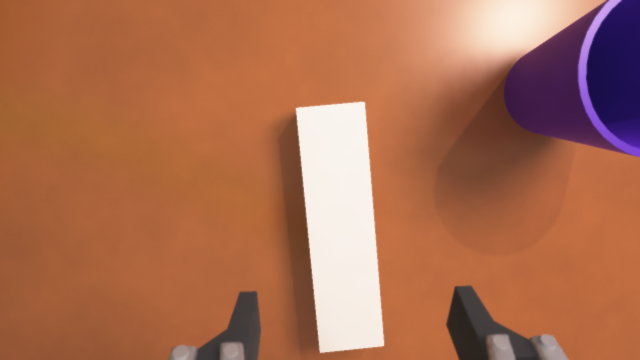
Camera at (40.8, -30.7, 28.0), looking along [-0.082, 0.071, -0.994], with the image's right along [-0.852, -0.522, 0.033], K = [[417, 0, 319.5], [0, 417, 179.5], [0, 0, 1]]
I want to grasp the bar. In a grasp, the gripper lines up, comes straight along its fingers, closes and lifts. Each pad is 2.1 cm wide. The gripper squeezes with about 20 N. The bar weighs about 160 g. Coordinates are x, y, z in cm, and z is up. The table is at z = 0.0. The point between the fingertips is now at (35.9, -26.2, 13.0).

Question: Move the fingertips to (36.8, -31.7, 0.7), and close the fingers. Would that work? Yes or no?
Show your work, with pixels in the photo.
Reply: Open fingertips: (311, 156) and (420, 154)
Their height above the table: 0.7 cm
Way in: a finger hits the bar at (304, 192).
Answer: No
